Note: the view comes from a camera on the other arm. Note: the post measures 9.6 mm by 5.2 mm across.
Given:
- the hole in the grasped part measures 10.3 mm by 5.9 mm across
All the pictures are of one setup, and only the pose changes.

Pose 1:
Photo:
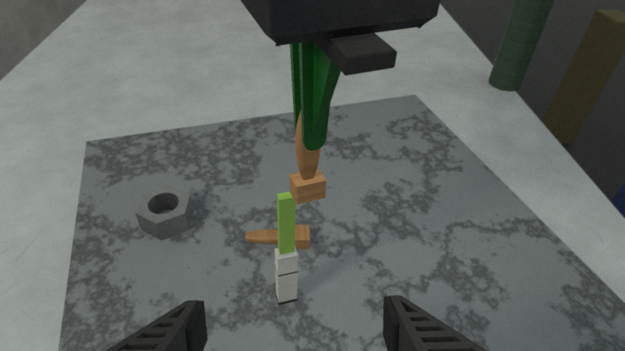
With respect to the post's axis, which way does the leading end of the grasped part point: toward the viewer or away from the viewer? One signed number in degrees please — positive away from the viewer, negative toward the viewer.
-6

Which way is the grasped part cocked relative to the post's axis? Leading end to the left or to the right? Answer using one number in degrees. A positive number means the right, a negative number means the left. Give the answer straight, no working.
1

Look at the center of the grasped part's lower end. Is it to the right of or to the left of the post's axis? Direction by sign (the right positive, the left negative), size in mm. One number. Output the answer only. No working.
11

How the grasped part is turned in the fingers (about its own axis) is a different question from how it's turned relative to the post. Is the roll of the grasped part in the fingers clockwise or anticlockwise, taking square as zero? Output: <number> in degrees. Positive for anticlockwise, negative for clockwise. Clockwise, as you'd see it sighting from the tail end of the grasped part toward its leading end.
0

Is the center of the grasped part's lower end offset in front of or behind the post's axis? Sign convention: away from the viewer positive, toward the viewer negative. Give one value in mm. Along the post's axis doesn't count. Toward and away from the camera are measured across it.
-7

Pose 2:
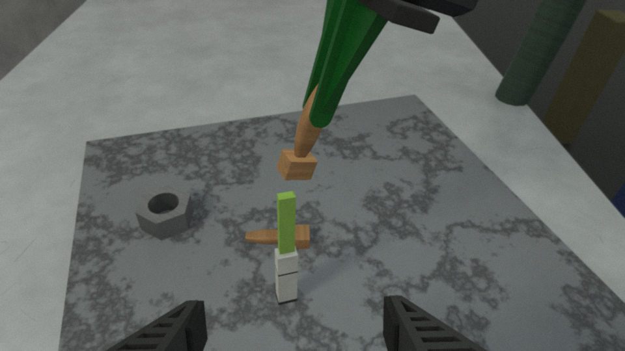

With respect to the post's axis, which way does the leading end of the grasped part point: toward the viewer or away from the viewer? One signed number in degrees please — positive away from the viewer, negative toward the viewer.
-9

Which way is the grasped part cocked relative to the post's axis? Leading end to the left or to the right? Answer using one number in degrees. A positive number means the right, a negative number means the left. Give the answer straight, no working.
-16

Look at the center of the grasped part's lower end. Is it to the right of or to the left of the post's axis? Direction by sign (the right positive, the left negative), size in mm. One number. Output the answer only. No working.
4

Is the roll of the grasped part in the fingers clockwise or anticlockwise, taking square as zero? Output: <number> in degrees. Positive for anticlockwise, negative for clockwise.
10

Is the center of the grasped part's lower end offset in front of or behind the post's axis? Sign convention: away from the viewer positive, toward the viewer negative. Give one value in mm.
1

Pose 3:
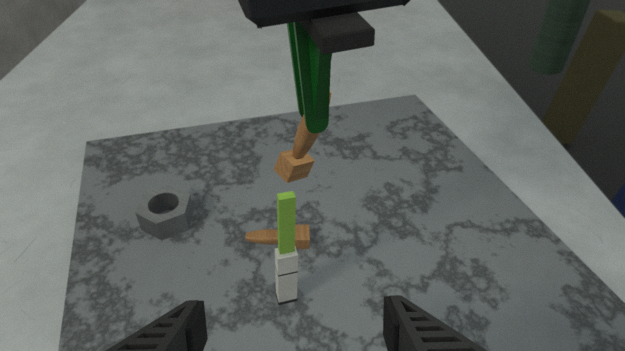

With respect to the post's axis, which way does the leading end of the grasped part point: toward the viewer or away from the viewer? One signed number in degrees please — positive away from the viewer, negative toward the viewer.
-5

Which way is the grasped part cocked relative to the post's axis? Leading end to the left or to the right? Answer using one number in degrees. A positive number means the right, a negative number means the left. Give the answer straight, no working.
-19

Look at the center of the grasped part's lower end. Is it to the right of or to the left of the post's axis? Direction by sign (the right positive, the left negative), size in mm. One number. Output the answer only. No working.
2

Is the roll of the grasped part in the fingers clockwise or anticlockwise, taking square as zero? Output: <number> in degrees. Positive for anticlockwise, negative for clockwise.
27

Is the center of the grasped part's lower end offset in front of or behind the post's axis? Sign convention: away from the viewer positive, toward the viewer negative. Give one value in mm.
3

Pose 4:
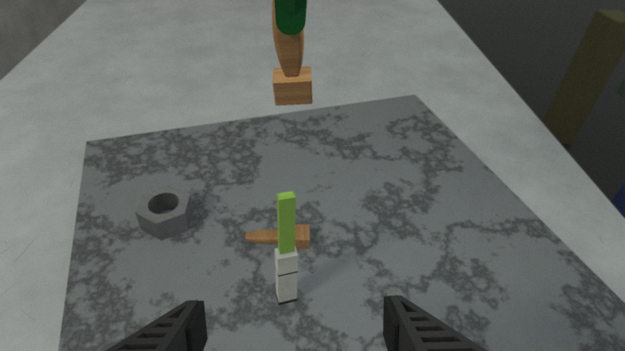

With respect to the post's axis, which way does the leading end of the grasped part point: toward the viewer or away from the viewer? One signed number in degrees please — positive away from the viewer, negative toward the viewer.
4

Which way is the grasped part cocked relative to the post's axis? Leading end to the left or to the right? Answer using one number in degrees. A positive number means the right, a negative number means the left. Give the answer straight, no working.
5

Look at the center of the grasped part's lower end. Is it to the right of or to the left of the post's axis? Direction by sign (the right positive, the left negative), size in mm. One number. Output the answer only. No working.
3

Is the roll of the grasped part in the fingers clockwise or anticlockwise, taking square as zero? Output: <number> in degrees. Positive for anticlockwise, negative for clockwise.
0

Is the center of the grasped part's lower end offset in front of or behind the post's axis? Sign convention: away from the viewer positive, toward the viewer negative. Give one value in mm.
-4

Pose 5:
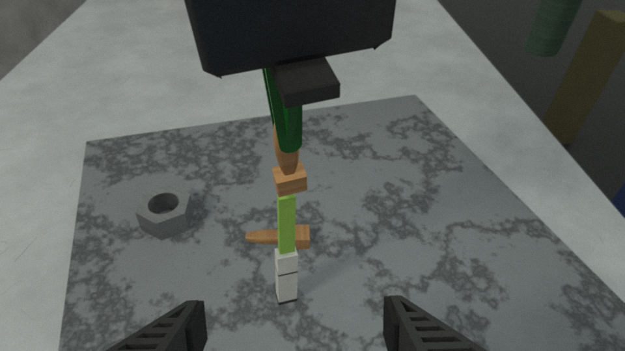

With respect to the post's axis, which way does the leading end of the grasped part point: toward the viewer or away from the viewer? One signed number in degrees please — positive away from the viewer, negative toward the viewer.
7

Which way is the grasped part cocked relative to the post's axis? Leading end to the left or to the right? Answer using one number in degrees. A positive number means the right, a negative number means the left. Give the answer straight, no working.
4

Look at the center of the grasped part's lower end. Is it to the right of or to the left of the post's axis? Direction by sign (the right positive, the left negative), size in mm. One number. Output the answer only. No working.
2

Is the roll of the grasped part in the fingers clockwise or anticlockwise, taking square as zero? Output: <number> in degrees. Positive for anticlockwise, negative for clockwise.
0

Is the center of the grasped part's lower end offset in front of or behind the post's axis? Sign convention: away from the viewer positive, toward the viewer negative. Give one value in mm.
0

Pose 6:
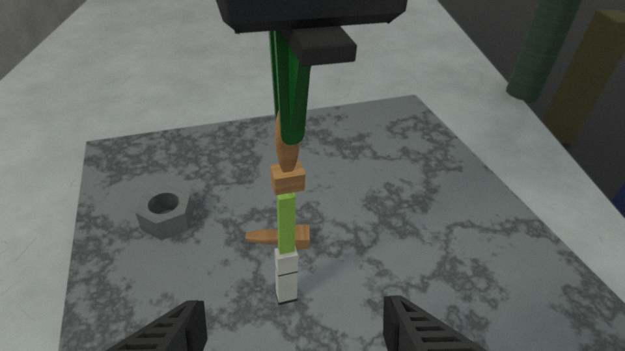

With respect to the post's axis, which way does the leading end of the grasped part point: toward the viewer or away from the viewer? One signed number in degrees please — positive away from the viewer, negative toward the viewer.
0

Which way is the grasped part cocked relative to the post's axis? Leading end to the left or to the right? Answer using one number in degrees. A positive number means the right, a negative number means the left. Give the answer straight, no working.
0

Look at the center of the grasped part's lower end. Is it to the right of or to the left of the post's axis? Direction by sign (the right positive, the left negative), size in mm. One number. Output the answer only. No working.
1

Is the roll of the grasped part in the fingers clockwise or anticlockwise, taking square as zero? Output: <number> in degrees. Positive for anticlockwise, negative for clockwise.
0

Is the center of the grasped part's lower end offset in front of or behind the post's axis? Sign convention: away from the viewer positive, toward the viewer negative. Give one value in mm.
-2

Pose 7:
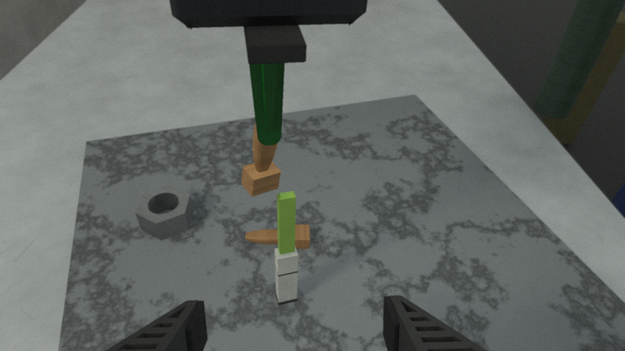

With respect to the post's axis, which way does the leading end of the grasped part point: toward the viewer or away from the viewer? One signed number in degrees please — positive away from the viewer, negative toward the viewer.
-1

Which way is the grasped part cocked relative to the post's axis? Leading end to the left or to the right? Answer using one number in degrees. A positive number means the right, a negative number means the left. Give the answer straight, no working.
-8

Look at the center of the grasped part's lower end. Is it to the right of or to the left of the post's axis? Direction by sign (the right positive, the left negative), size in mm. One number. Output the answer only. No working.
-14

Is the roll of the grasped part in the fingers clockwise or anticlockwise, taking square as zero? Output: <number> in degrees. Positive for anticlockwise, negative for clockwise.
25

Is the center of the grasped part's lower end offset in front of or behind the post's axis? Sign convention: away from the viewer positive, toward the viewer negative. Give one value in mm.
-3
